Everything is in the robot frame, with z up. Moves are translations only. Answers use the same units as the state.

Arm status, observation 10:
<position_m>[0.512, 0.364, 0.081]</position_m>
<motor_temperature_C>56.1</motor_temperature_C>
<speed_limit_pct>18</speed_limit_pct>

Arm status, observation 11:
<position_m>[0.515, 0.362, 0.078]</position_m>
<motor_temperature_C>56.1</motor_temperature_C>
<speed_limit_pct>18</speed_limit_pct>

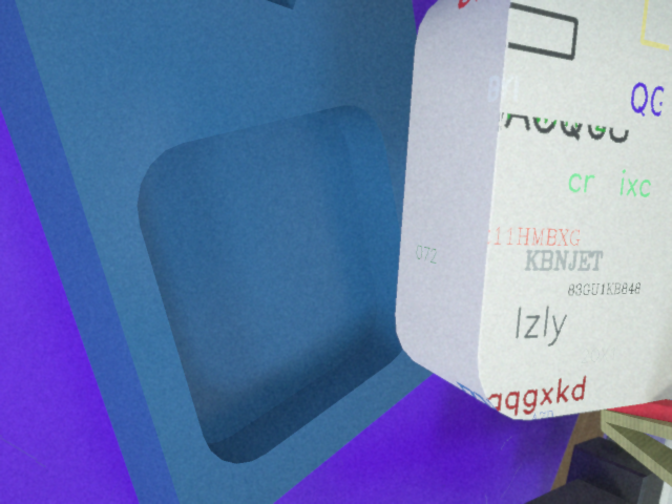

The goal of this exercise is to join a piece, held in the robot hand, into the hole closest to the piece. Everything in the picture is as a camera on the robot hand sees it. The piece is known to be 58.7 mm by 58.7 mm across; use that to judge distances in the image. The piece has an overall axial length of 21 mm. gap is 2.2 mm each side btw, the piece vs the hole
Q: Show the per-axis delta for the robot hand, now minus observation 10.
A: [0.003, -0.002, -0.003]

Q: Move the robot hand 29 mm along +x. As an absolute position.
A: [0.544, 0.362, 0.078]

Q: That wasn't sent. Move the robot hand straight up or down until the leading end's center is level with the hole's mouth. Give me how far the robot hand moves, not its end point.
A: [0.000, 0.000, -0.045]

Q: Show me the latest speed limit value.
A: 18%
